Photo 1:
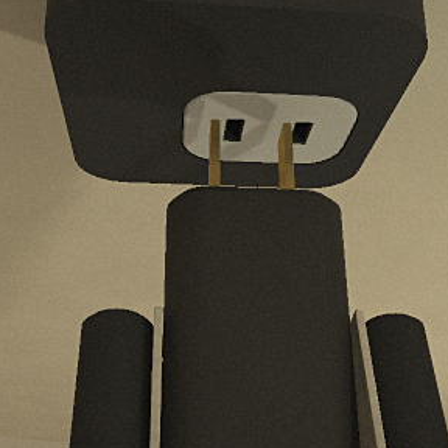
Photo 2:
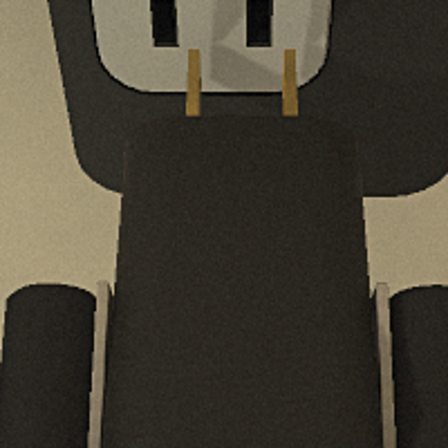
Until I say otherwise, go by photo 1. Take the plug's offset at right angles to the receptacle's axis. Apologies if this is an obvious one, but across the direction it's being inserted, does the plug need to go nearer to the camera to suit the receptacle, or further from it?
further
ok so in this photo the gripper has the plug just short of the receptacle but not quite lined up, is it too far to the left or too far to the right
too far to the left
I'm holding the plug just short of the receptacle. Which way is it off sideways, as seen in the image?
Left.
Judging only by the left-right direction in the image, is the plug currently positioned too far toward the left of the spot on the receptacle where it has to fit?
Yes
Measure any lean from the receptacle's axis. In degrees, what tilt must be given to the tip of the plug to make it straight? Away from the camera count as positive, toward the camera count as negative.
-4°
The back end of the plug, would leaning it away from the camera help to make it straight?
Yes
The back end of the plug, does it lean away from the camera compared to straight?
No
